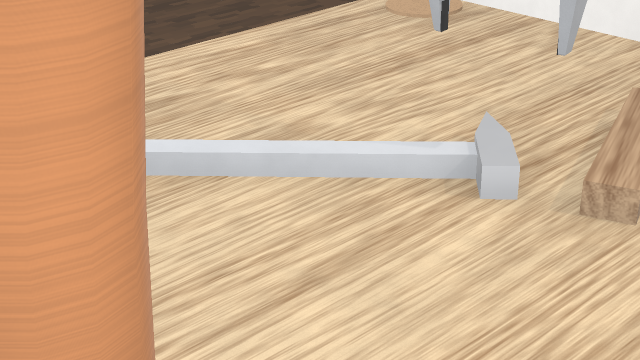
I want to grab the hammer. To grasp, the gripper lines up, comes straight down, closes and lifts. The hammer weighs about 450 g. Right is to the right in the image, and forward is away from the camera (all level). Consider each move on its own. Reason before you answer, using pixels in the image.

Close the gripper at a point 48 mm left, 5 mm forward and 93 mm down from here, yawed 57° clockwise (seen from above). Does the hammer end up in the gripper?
Open fingertips: [425, 190] and [423, 139]
Their height above the table: 6 mm
Way in: clear.
The fingers overlap it by 13 mm from their tips.
Width at the pads: 22 mm
Once gripped, the pads press on it head-on.
Weight: about 450 g
Center of mass: [465, 158], 29 mm horizontally from the middle of where it's gripped
The pads can hold that.
Answer: Yes.

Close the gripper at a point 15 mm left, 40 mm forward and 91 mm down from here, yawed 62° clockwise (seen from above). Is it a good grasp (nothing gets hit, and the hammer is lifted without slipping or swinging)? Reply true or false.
Open fingertips: [461, 164] and [465, 118]
Their height above the table: 8 mm
Way in: a finger hits the hammer at [455, 150].
Answer: false

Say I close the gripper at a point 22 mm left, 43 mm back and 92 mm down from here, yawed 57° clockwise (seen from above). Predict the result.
Open fingertips: [473, 222] and [466, 164]
Their height above the table: 6 mm
Way in: a finger hits the hammer at [473, 149].
Answer: A finger hits the hammer on the way in.

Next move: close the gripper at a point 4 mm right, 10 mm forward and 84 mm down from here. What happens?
Open fingertips: [443, 134] and [550, 162]
Their height above the table: 14 mm
Way in: clear.
The fingers overlap it by 11 mm from their tips.
Width at the pads: 32 mm
Once gripped, the pads press on it about 10° from head-on.
Weight: about 450 g
Center of mass: [465, 158], 26 mm horizontally from the middle of where it's gripped
The pads can hold that.
Answer: It's held firmly, and lifts cleanly.

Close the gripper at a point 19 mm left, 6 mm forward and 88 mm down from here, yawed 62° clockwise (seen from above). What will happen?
Open fingertips: [462, 182] and [466, 133]
Their height above the table: 10 mm
Way in: clear.
The fingers overlap it by 9 mm from their tips.
Width at the pads: 23 mm
Once gripped, the pads press on it about 5° from head-on.
Weight: about 450 g
Center of mass: [465, 158], 2 mm horizontally from the middle of where it's gripped
The pads can hold that.
Answer: It's held firmly, and lifts cleanly.
